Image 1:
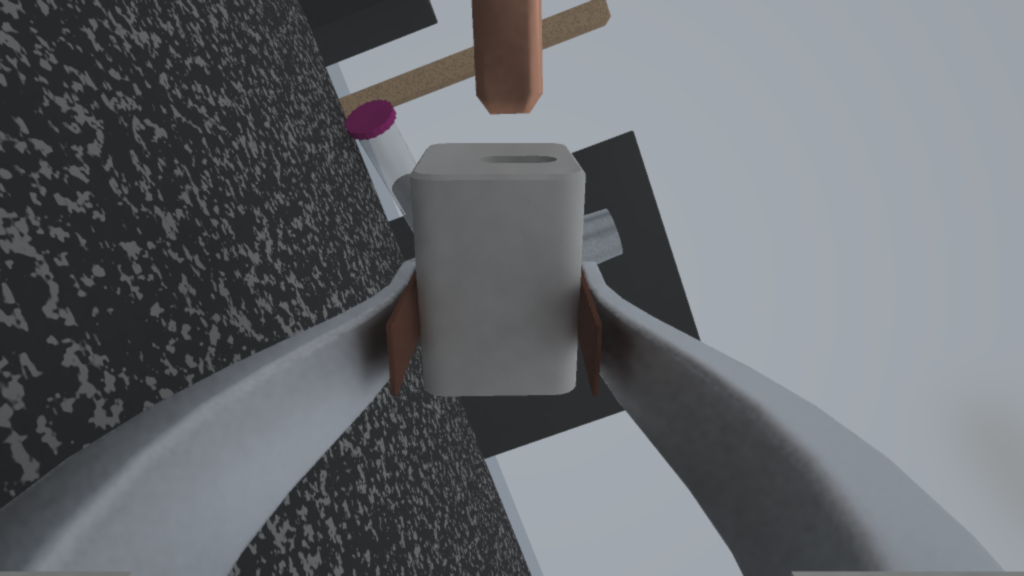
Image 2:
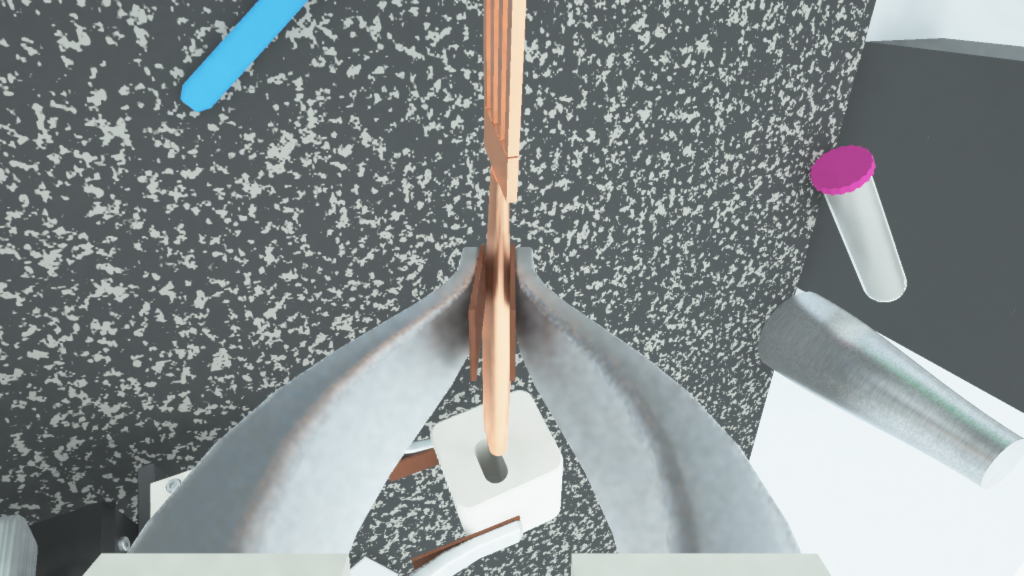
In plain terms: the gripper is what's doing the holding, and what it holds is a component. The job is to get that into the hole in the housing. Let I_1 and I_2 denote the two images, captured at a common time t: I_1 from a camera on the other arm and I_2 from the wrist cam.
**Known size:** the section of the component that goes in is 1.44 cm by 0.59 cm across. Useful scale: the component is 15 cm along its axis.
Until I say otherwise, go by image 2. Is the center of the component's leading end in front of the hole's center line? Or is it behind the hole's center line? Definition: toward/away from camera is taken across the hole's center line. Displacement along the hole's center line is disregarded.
behind

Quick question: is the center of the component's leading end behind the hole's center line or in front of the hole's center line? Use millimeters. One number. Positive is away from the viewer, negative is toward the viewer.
2

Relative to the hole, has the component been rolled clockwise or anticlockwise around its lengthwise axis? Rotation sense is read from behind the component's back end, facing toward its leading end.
clockwise

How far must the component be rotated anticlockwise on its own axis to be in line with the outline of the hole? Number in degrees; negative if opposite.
9

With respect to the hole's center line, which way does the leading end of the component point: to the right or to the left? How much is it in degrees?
left, 5°

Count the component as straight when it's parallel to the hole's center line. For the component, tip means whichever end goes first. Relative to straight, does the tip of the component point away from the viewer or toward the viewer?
toward

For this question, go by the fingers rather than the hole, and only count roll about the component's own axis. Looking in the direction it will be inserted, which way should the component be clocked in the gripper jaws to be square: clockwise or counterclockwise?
Clockwise

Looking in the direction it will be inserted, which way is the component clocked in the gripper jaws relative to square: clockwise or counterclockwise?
Counterclockwise
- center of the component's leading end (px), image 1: [509, 113]
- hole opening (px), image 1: [518, 159]
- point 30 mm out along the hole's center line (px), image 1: [518, 6]
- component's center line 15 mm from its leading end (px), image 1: [507, 38]
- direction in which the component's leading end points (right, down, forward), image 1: [0.03, 0.95, 0.30]
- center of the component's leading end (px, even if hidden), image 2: [494, 441]
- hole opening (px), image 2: [490, 460]
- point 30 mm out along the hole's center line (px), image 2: [484, 422]
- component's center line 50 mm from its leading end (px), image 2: [496, 355]
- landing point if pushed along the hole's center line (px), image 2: [496, 452]
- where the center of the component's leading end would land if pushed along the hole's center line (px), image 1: [509, 156]

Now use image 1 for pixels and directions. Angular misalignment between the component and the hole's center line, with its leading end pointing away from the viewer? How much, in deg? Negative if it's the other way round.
-5

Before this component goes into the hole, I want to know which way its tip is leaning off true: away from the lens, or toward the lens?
Toward the lens
